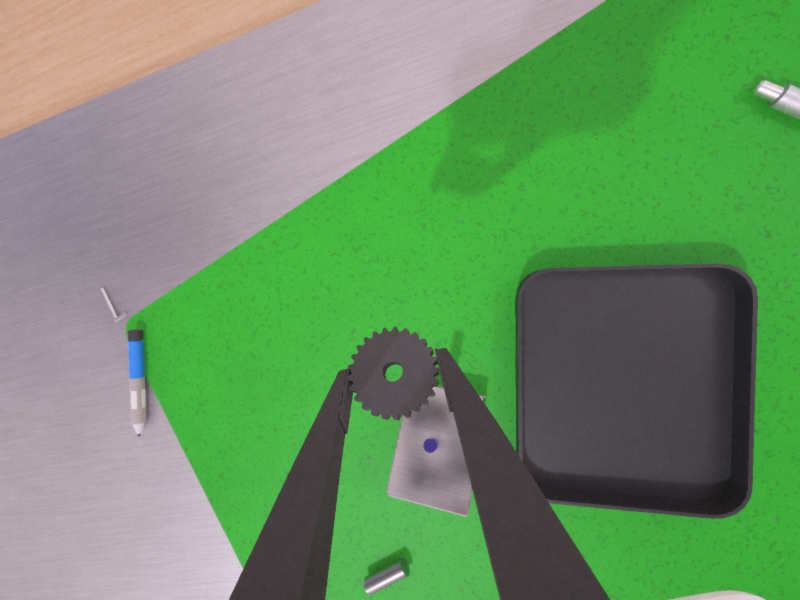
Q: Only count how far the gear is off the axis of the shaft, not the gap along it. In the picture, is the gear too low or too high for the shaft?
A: It's too high in the picture.
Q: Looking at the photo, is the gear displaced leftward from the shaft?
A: Yes
